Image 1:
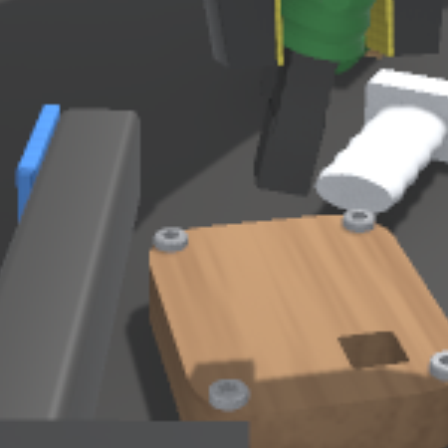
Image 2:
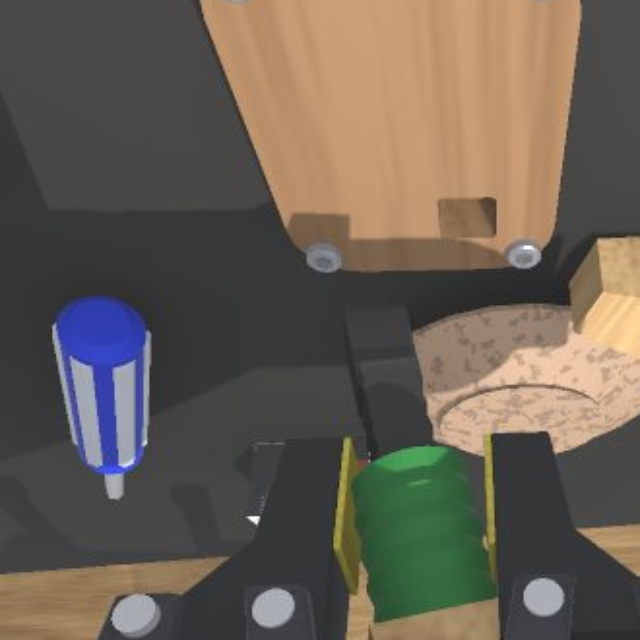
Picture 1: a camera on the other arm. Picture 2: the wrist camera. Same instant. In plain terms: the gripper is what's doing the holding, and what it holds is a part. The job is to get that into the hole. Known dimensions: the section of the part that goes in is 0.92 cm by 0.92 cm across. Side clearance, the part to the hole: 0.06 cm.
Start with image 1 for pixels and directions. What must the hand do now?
Tilt the part's rear end 11 degrees left and 4 degrees to the near side, pivoting on its tip. Twist it 10 degrees counterclockwise, as seen from its rear end. Move the part 17.3 mm right and 5.7 mm to the near side. Then push it straight in.
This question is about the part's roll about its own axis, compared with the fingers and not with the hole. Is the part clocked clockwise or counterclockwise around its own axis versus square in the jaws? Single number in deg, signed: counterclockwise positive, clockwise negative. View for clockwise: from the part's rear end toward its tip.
-10
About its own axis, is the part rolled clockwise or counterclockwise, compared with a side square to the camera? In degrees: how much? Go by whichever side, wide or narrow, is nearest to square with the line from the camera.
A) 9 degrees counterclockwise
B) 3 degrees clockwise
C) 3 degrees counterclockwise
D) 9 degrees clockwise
A
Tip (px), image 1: (279, 182)
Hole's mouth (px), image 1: (373, 349)
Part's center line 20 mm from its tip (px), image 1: (305, 75)
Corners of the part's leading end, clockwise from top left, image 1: (253, 167), (302, 176), (306, 197), (256, 188)
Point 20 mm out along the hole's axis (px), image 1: (377, 248)
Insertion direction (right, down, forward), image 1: [-0.03, 0.94, 0.34]
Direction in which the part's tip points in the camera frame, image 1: [-0.22, 0.94, 0.27]
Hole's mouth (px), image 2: (467, 218)
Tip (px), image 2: (373, 324)
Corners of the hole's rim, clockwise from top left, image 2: (436, 198), (496, 197), (496, 237), (440, 238)
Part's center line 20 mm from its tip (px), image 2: (398, 438)
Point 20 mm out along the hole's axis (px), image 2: (470, 310)
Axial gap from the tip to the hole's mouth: 29.1 mm
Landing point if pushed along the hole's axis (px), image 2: (377, 177)
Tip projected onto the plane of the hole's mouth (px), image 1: (276, 328)
